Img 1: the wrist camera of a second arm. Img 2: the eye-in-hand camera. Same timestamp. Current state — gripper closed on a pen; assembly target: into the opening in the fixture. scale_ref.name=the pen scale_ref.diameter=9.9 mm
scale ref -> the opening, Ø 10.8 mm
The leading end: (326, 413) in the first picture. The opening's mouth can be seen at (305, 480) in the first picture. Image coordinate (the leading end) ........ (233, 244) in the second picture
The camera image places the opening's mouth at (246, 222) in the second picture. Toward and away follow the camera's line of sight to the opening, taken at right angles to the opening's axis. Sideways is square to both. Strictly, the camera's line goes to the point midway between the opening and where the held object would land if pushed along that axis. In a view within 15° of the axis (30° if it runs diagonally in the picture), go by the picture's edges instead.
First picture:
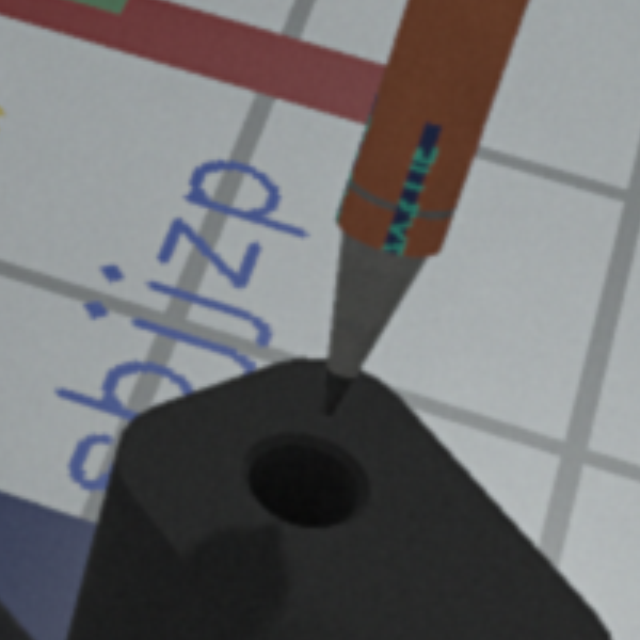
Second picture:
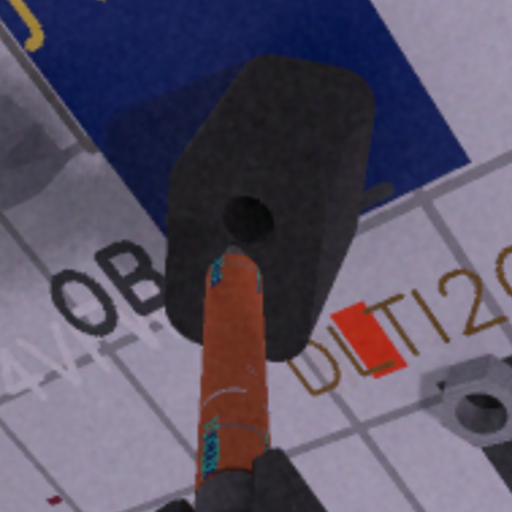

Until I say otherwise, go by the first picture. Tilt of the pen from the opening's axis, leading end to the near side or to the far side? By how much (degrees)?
Near side, 21°
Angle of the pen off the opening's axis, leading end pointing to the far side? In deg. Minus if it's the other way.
-21
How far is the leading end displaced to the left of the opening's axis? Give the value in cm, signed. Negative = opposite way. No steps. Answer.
0.02
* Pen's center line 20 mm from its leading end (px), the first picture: (392, 221)
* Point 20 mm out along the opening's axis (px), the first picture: (356, 334)
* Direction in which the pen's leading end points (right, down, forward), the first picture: [-0.19, 0.88, 0.44]
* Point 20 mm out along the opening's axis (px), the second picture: (215, 275)
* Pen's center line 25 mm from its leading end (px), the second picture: (233, 293)
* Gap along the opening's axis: 0.91 cm
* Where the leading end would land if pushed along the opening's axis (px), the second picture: (247, 221)
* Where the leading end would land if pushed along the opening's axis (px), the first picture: (304, 478)
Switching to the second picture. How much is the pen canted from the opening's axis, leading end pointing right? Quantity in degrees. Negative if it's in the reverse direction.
-10
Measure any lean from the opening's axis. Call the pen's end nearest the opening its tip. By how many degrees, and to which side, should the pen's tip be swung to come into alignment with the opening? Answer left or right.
10 degrees, right
